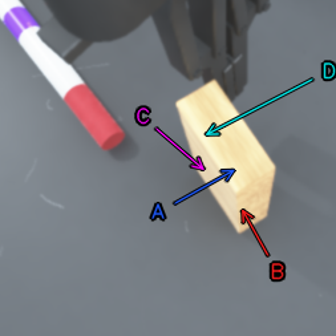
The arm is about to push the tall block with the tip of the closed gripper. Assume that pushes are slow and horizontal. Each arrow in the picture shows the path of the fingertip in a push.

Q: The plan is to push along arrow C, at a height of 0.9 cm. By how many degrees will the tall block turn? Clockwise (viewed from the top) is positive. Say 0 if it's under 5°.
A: 0
